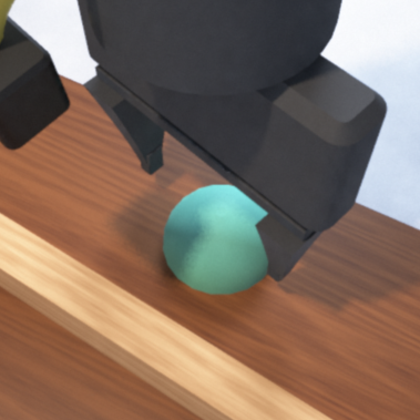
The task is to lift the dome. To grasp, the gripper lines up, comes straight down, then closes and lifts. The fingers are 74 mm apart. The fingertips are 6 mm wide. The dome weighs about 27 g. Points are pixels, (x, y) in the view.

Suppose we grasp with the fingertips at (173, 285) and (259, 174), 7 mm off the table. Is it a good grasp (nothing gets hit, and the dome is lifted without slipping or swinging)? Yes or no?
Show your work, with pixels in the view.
Way in: clear.
The fingers overlap it by 20 mm from their tips.
Width at the pads: 52 mm
Once gripped, the pads press on it about 15° from head-on.
Weight: about 27 g
Center of mass: (220, 231), 3 mm horizontally from the middle of where it's gripped
The pads can hold that.
Answer: Yes
